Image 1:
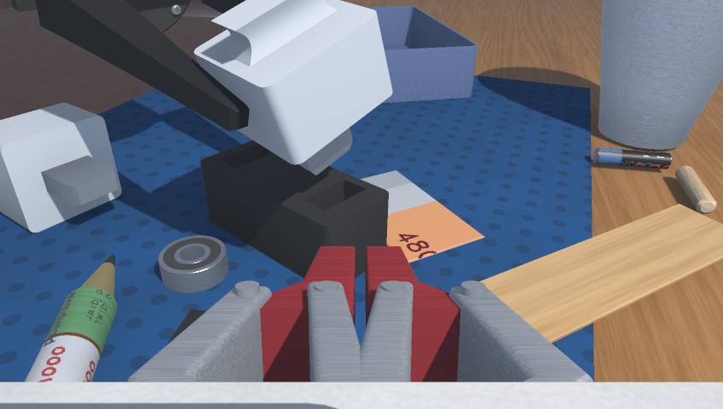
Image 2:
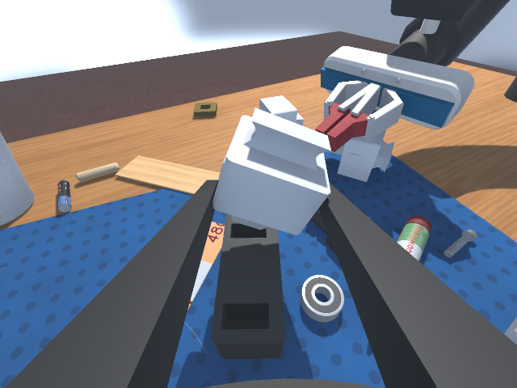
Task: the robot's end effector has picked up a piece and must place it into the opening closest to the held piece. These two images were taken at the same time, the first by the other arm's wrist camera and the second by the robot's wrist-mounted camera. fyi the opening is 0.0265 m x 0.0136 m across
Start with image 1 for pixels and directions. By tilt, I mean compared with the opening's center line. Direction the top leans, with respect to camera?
Toward the camera.
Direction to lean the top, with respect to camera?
Away from the camera.
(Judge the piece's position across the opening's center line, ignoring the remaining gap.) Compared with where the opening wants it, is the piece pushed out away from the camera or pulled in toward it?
Pushed out
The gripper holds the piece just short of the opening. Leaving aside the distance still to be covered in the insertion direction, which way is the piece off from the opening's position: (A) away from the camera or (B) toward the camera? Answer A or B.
A
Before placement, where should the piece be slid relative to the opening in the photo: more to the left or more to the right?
It should be slid more to the right.
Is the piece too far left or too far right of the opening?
left
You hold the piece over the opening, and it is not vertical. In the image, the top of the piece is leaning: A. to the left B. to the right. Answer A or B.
A
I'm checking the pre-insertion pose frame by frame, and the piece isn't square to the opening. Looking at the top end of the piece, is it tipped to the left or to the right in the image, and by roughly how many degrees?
To the left, about 14°
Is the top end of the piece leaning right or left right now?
Left
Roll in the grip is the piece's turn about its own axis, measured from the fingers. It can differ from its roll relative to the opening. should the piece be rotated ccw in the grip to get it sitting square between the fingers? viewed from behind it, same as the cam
yes
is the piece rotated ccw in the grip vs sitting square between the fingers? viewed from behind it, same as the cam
no
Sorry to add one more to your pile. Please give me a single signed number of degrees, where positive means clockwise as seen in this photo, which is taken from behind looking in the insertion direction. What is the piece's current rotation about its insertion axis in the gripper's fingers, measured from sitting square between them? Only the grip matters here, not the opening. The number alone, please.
7
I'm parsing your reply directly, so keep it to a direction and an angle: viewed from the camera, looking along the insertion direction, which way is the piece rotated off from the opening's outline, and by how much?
clockwise 7°
